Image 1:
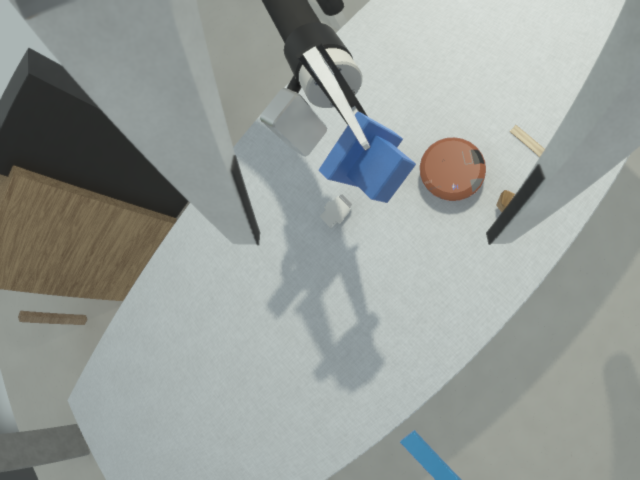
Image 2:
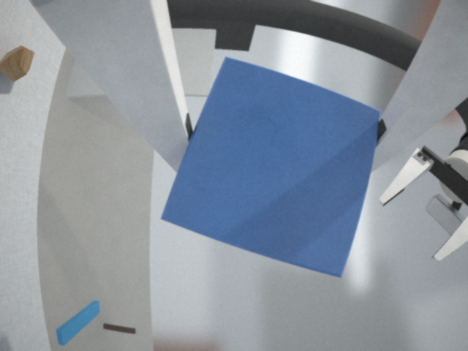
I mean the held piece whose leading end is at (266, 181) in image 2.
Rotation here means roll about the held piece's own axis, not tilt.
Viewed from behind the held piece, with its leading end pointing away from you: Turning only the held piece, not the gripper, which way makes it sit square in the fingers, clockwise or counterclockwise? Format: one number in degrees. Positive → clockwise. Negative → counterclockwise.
-19
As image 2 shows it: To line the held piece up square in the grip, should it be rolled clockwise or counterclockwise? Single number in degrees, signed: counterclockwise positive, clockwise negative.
19
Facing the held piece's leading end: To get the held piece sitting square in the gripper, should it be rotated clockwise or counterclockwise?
Clockwise
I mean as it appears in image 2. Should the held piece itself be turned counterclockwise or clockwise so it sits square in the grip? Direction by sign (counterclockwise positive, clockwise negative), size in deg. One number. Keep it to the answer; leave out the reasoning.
19
